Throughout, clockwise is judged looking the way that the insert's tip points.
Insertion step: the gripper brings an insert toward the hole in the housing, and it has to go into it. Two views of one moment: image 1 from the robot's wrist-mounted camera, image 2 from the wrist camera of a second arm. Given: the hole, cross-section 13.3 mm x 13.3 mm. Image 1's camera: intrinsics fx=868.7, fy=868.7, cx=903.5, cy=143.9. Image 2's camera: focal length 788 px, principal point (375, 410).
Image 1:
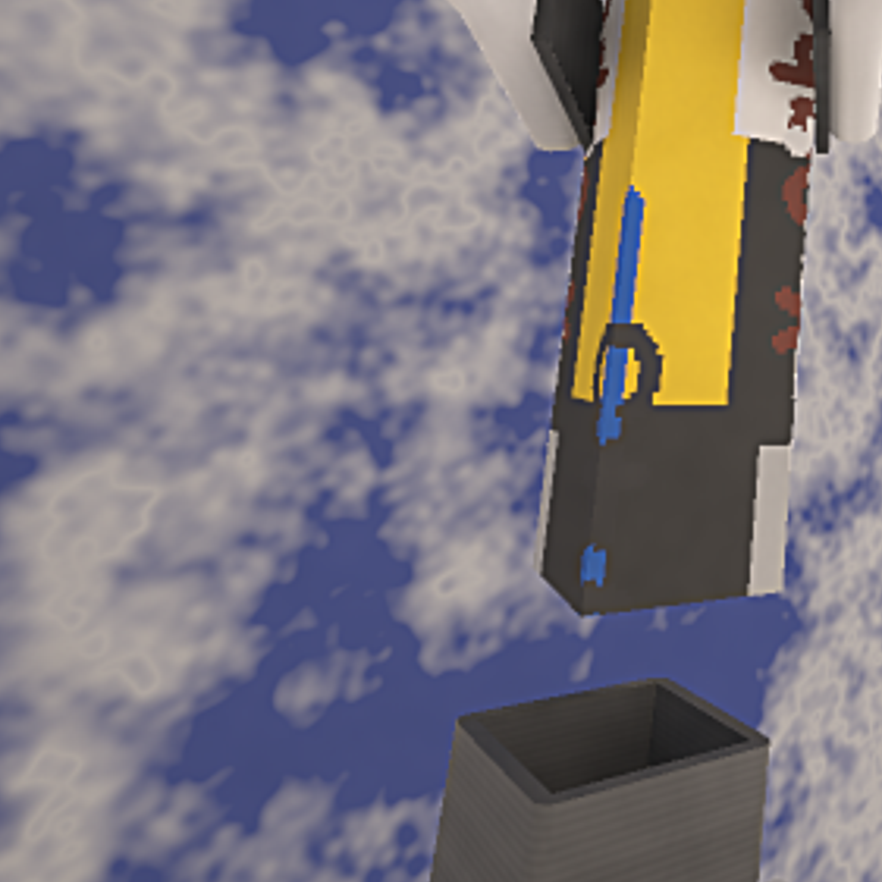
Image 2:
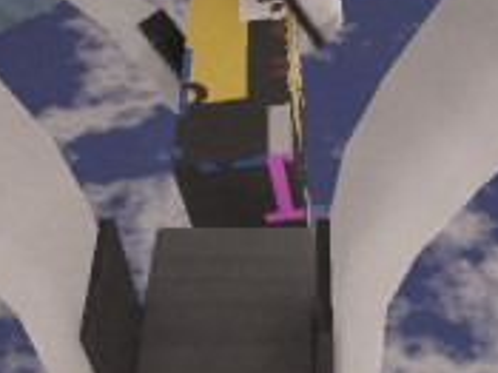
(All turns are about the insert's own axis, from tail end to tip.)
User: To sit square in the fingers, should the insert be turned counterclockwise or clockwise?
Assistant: Clockwise
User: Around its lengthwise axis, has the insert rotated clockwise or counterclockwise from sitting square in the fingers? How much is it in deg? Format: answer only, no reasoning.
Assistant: 28 degrees counterclockwise
